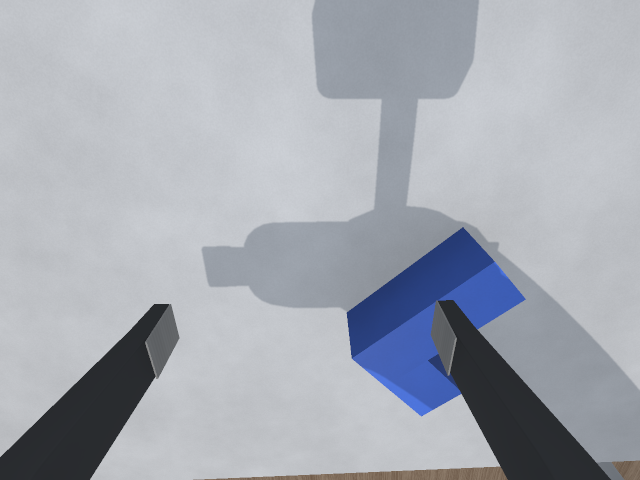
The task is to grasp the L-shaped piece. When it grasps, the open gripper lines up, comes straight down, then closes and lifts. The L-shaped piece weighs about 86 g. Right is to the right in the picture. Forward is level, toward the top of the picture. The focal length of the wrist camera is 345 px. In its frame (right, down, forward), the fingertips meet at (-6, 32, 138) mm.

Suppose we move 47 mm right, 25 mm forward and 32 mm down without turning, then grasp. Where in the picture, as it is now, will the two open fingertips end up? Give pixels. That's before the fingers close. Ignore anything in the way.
(295, 232) and (523, 228)

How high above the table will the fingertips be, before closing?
15 mm

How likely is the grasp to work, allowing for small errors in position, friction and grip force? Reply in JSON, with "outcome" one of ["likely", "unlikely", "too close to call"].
{"outcome": "unlikely"}
